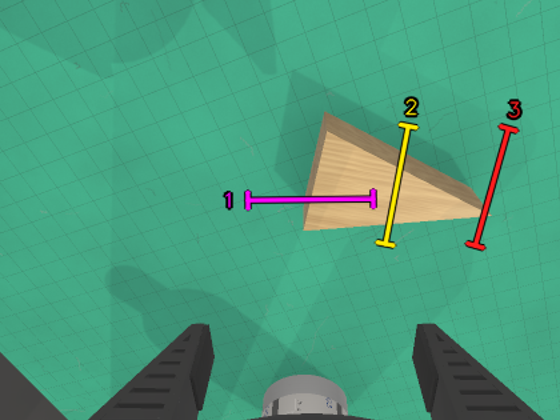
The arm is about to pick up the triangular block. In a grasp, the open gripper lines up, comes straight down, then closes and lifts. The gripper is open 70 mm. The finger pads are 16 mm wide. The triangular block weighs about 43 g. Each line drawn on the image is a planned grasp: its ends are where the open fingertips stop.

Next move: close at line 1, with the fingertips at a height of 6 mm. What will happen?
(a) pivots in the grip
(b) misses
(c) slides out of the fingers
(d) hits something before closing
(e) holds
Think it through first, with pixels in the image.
Open fingertips: [247, 200] and [373, 198]
Way in: a finger hits the triangular block at [382, 224].
Answer: d
